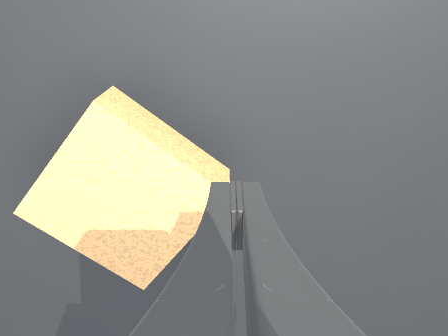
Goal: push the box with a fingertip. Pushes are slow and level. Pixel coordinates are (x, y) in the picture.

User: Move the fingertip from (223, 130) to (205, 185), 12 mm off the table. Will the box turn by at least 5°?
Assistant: Yes.
